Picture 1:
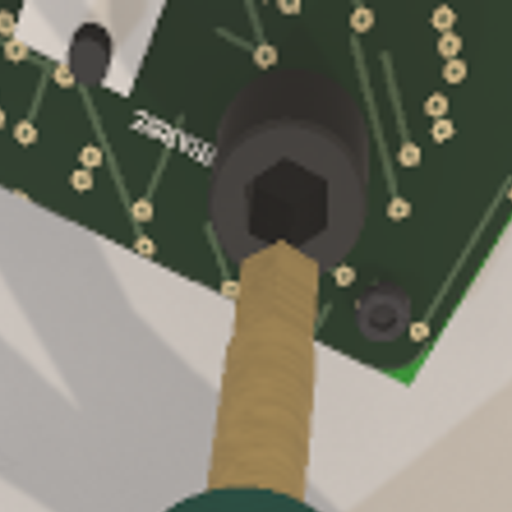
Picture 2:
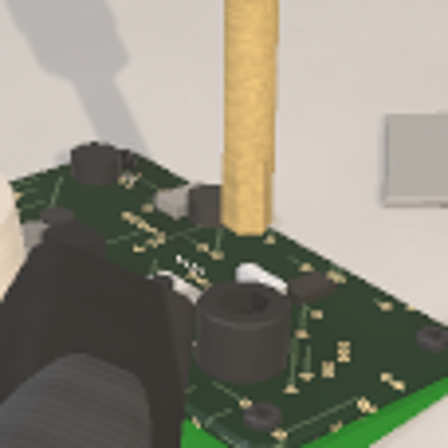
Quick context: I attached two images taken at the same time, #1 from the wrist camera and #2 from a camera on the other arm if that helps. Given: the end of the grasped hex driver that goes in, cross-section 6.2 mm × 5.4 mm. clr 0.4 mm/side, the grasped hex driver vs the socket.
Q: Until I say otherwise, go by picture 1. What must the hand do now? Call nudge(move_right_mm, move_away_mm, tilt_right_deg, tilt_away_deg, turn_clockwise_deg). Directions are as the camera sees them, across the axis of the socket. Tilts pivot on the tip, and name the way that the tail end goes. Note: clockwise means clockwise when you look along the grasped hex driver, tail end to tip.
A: nudge(0.0, 0.0, 1, -2, -6)
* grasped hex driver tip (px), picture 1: (279, 281)
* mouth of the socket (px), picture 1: (286, 206)
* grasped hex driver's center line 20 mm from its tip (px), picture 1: (260, 450)
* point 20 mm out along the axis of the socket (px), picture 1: (273, 351)
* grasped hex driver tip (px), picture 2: (247, 225)
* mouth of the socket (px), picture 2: (243, 301)
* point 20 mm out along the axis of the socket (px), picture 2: (250, 156)
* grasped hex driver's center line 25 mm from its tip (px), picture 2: (251, 32)
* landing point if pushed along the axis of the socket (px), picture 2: (243, 301)
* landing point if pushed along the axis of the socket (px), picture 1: (286, 206)
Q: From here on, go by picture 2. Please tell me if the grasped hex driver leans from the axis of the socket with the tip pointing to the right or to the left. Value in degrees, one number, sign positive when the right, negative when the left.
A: +1.3
